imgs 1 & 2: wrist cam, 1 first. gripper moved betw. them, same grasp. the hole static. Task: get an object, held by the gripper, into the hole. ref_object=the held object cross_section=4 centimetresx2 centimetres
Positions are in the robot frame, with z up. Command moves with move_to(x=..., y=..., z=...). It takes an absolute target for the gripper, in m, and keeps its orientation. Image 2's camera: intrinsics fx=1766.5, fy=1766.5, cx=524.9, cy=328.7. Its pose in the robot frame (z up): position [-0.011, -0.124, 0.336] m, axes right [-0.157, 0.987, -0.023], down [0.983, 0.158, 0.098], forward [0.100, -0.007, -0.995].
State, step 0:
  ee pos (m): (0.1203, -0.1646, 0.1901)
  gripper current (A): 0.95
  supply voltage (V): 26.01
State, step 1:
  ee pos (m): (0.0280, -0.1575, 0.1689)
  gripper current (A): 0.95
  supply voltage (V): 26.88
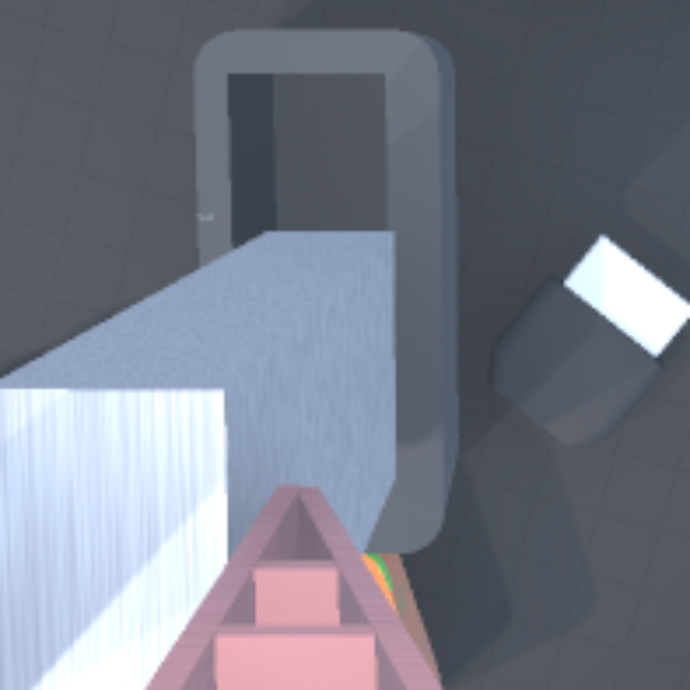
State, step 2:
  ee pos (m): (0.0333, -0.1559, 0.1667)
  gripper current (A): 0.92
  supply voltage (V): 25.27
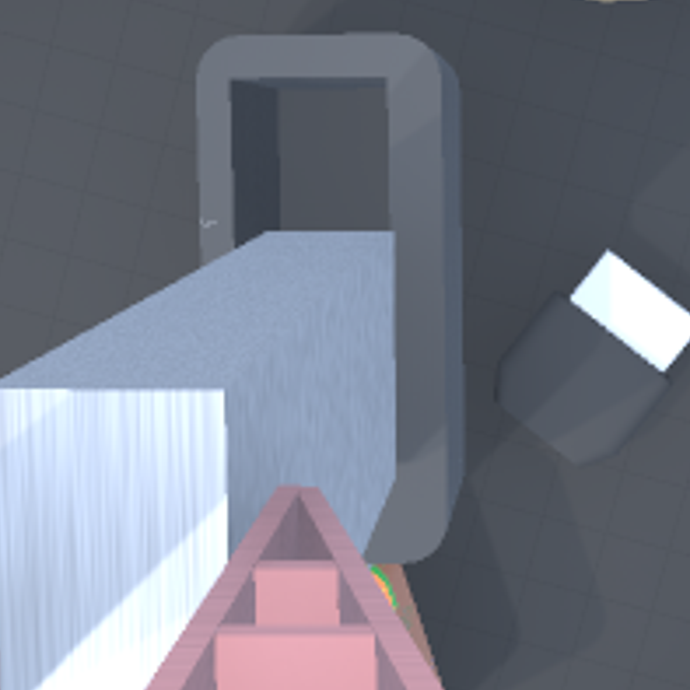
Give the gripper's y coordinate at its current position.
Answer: -0.1559
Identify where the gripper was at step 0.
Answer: (0.1203, -0.1646, 0.1901)
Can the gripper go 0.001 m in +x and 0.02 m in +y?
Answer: move_to(x=0.0343, y=-0.1359, z=0.1667)
